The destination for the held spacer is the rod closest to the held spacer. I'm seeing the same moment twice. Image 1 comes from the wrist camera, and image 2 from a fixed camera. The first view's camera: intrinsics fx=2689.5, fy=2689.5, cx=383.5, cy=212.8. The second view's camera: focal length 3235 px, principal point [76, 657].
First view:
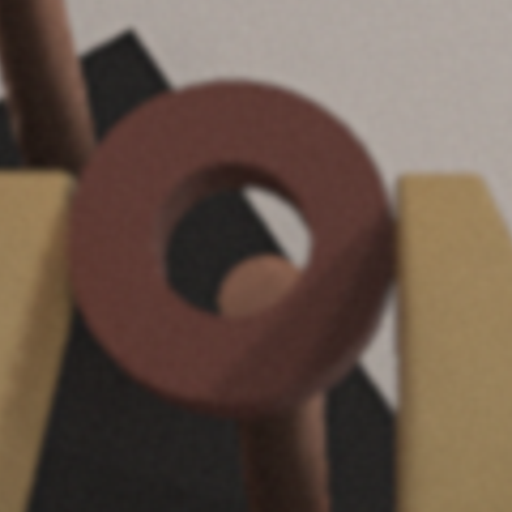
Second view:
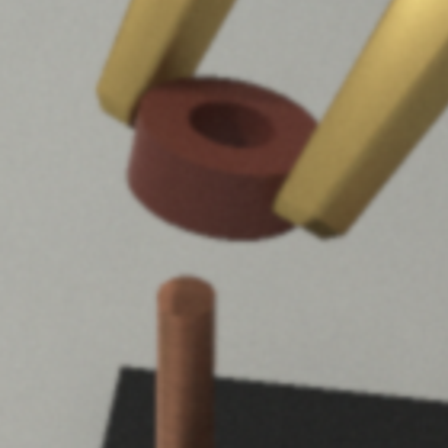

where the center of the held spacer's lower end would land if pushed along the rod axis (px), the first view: [248, 346]
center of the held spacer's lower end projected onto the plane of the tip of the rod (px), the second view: [216, 284]
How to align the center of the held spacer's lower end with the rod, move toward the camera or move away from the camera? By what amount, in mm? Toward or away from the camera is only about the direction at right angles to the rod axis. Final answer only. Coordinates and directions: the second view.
toward, 2.2 mm
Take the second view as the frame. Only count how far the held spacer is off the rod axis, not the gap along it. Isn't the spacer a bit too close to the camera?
No
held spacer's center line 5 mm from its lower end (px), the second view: [225, 156]
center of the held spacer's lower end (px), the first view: [238, 262]
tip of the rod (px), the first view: [268, 299]
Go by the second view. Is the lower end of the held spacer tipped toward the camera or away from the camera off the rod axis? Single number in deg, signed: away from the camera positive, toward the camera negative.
-12
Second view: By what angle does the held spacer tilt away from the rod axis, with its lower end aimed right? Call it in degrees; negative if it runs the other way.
-10
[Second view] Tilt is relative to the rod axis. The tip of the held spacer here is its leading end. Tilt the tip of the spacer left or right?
Right
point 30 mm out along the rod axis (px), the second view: [187, 114]
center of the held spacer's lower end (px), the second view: [217, 191]
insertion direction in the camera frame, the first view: [0.00, 0.44, 0.90]
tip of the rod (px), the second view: [186, 296]
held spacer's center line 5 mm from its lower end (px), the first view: [234, 250]
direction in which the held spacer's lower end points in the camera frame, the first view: [0.01, 0.19, 0.98]
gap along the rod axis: 15.7 mm
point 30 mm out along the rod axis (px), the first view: [250, 121]
